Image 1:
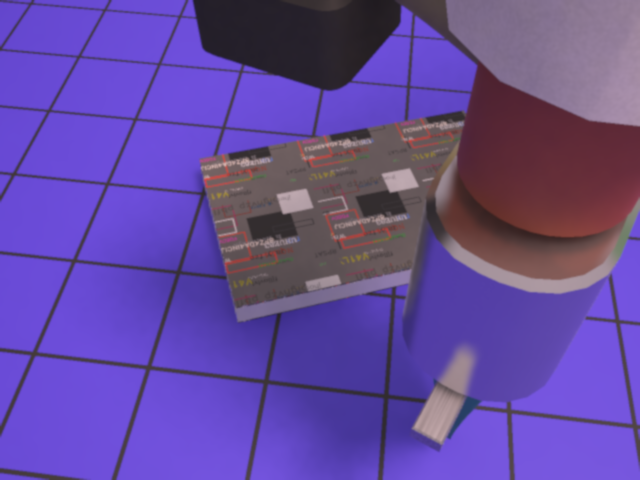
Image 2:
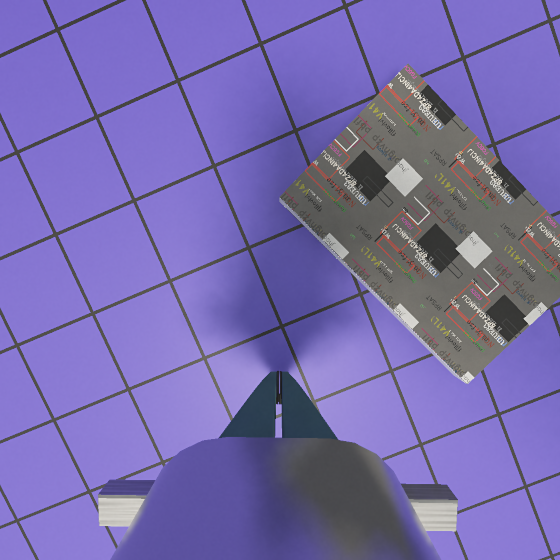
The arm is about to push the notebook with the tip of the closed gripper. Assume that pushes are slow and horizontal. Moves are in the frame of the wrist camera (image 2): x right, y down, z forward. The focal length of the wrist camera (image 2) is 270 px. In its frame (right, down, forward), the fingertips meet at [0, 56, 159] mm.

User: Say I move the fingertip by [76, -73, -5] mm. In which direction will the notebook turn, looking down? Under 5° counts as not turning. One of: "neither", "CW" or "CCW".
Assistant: neither

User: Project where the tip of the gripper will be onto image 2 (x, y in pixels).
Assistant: [412, 250]

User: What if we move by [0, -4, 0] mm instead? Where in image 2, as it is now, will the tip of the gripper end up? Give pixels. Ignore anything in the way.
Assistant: [279, 368]
